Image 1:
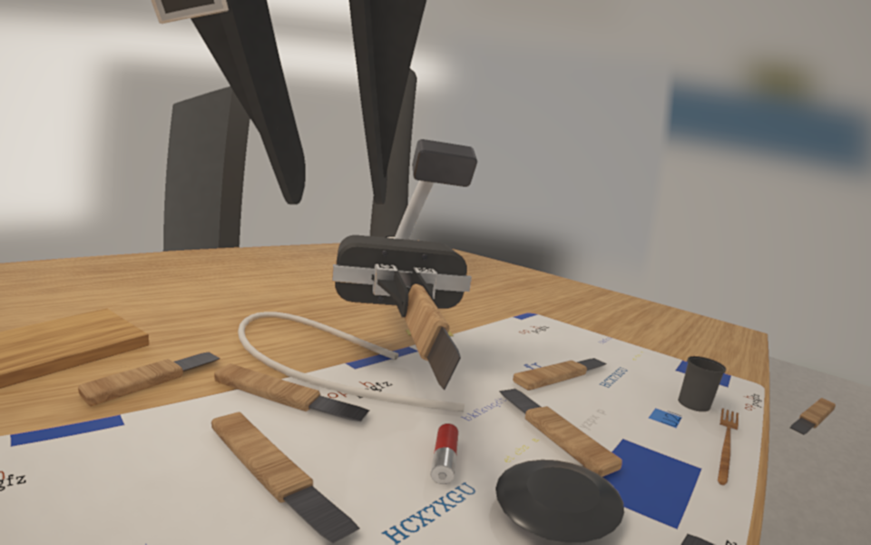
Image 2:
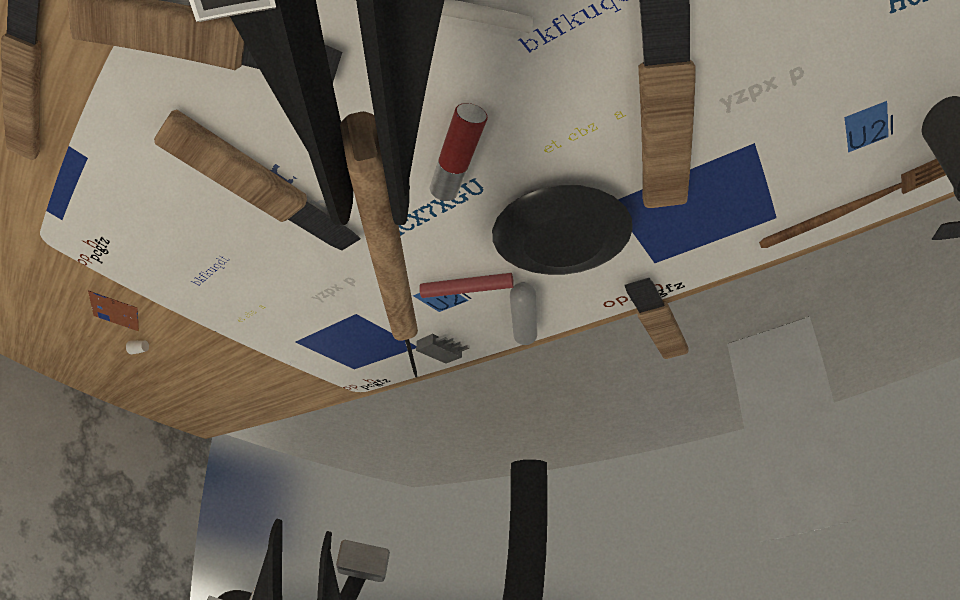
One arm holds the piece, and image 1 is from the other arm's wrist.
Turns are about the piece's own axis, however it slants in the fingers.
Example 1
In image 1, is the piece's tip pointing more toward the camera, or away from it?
Toward

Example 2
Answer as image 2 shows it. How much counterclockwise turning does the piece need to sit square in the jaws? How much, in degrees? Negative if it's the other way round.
-17.8

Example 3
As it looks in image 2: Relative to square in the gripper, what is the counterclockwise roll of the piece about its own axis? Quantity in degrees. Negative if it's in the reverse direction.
+17.8

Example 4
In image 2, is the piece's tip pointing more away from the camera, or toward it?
Away
